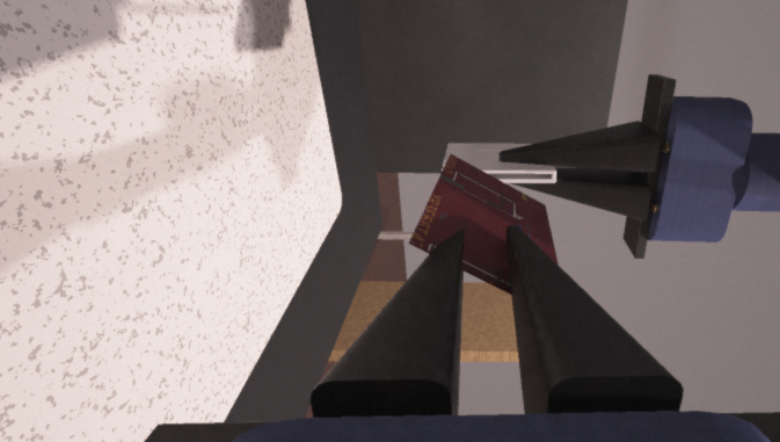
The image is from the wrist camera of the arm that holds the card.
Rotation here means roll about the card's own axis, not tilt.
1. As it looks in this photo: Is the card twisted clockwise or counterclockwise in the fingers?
Clockwise
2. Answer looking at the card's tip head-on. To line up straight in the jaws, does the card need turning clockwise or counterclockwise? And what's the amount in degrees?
28 deg clockwise
